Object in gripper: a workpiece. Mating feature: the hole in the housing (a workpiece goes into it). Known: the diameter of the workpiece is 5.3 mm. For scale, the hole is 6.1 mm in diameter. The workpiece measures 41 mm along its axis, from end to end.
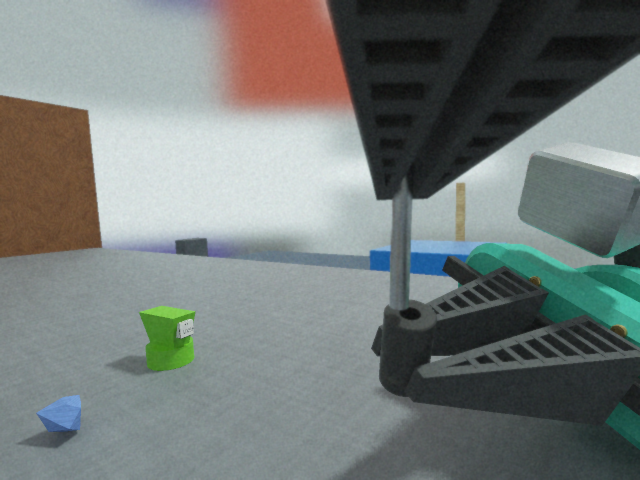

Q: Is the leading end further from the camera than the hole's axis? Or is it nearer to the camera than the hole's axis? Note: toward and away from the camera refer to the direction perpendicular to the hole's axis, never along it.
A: nearer

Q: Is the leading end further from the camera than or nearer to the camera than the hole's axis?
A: nearer

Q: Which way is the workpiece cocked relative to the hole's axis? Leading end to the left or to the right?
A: right

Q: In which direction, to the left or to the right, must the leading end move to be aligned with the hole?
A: right

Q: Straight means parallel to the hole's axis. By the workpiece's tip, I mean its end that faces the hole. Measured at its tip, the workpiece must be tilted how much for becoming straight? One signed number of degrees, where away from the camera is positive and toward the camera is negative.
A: +12°

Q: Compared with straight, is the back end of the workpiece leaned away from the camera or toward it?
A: Away from the camera
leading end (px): (399, 305)
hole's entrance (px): (410, 313)
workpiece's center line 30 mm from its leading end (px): (401, 197)
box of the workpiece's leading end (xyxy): [389, 302, 408, 309]
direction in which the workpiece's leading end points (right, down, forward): [0.02, 0.97, 0.24]
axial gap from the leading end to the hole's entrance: 3.4 mm
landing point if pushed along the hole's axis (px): (398, 315)
